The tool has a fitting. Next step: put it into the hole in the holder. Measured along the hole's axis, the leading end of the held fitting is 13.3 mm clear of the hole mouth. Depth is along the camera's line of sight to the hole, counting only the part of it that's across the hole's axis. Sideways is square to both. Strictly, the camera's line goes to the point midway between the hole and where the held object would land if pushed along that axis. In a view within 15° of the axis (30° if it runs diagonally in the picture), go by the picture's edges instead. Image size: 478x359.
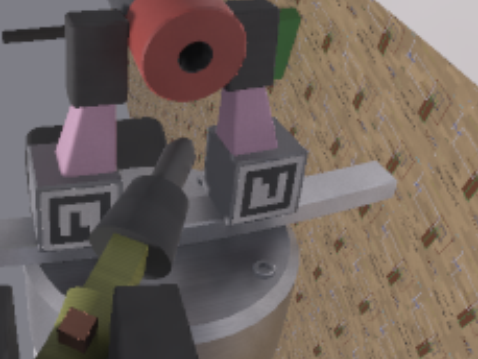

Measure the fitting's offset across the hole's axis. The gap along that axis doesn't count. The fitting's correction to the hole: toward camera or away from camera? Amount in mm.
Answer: Toward camera, 4 mm.
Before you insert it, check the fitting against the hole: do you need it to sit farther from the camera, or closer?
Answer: Closer
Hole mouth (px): (195, 57)
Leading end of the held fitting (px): (185, 143)
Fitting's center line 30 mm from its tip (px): (107, 295)
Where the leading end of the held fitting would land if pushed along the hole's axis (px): (162, 96)
